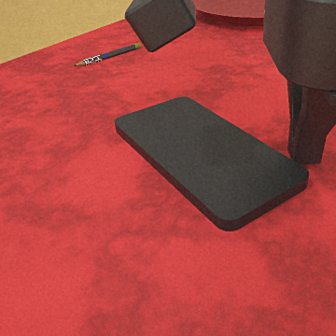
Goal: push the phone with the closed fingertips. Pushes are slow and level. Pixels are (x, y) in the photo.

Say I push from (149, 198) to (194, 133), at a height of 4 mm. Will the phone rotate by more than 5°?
Yes
